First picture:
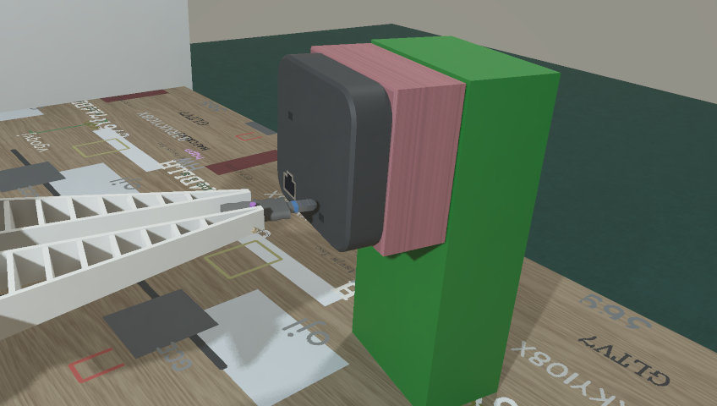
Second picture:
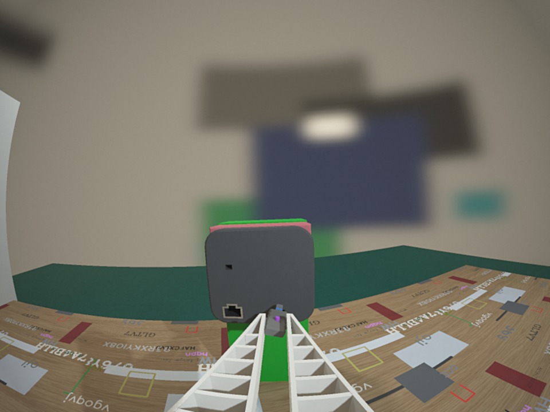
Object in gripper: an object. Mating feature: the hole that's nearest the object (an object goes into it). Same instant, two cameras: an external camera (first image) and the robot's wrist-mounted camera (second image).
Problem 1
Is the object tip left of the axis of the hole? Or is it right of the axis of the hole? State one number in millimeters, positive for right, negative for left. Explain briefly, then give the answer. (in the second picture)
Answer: Tip at (279, 305), hole at (281, 312)
Gap along the axis ≈ 2.1 mm
Pushed straight in, it lands at (279, 304)
Its miss has a component of 1.7 px left
Scale that way ≈ 1.44 px/mm
Offset = 1.7 / 1.44 = 1.2 mm
Answer: -1.2
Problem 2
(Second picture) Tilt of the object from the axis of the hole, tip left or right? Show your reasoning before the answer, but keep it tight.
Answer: Tip at (279, 305)
30 mm back along its center line: (275, 325)
If it were straight, that would be at (280, 326)
The difference has a component of 4.5 px left
At about 1.79 px/mm, that's 4.5 / 1.79 = 2.5 mm
Its back end leans asin(2.5 / 30) = 5° that way, so its tip points right
Answer: Right
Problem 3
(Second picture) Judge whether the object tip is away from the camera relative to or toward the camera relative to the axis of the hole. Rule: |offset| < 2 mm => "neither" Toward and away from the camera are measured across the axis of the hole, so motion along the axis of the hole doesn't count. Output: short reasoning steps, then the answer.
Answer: The second picture: tip at (279, 305), hole at (281, 312)
The first picture: tip at (316, 204), hole at (321, 217)
Let g be the gap along the axis, d the offset away from the second picture's camera, and s the offset to the right in the second picture
s ≈ -1.2 mm
In the second picture it looks -4.7 mm out along the axis: 0.43 g + 0.9 d + 0.01 s = -4.7
In the first picture it looks 1.1 mm out along the axis: 0.92 g + 0.2 d - 0.34 s = 1.1
Solving: g = 2.1 mm, d = -6.2 mm
Answer: Toward
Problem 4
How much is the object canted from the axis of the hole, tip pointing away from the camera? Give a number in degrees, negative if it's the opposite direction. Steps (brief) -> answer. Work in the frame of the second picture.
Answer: If it were straight, the object would be seen about 24° from end-on
It's seen about 23° from end-on
Its back end leans 24 - 23 = 1° toward the camera, so its tip points away from the camera
Answer: 1
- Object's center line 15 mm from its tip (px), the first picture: (281, 208)
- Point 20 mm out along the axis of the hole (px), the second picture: (282, 325)
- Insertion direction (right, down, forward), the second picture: [0.00, 0.01, 1.00]
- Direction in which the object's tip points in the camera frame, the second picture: [0.09, 0.02, 1.00]
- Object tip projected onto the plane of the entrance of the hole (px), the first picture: (320, 203)
